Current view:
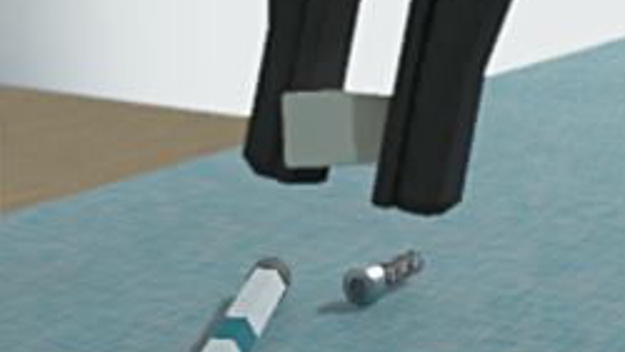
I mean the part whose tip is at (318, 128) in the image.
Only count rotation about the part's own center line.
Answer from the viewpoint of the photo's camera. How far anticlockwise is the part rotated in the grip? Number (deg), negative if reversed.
15

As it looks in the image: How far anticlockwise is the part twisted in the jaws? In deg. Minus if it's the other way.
15

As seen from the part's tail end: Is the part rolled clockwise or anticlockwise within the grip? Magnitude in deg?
15 degrees clockwise

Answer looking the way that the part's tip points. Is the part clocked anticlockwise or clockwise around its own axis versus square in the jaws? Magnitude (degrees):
15 degrees clockwise
